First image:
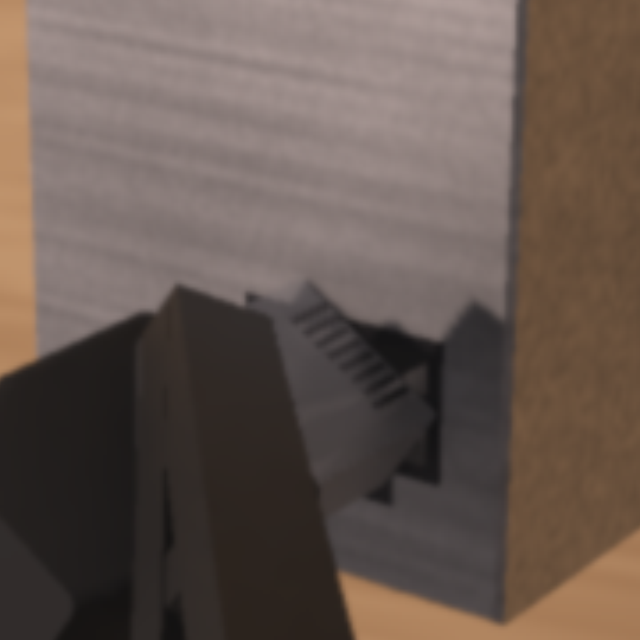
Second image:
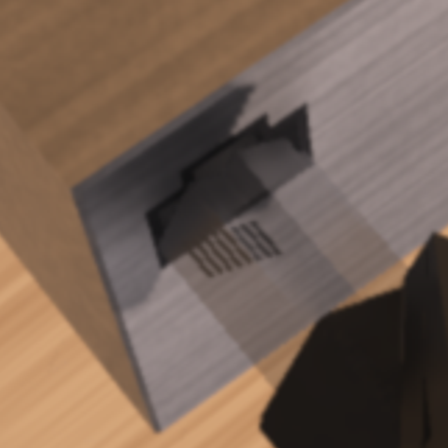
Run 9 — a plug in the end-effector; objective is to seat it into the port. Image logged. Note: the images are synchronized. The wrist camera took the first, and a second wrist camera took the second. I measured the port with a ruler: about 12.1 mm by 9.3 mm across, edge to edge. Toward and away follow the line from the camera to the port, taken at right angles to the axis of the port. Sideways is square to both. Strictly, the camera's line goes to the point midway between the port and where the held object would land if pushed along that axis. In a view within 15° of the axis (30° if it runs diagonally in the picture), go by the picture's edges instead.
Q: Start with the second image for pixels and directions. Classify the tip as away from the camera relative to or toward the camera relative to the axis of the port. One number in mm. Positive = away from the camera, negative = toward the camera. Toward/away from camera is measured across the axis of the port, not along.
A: 0.5
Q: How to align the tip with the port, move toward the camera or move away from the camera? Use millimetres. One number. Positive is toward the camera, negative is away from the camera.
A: 0.5
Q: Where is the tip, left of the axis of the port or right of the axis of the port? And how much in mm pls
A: left, 0.5 mm
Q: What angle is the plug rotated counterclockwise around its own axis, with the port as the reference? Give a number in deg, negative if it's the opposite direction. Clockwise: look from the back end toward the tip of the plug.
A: -33
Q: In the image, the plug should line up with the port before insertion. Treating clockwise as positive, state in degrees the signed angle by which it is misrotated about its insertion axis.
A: +33°
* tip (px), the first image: [345, 380]
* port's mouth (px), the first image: [341, 387]
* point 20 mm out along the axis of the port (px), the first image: [134, 500]
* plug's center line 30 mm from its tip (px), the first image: [16, 557]
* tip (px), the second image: [230, 195]
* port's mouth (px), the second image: [232, 187]
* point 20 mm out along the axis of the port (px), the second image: [402, 387]
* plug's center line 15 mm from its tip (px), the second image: [355, 343]
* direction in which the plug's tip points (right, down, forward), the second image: [-0.62, -0.70, 0.36]
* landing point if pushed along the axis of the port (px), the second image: [229, 194]
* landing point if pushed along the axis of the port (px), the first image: [346, 379]
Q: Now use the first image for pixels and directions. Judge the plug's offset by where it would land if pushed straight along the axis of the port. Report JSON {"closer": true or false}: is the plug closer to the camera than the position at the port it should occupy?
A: {"closer": true}
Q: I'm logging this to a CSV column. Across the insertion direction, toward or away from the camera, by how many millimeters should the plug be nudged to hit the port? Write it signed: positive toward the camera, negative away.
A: -0.7
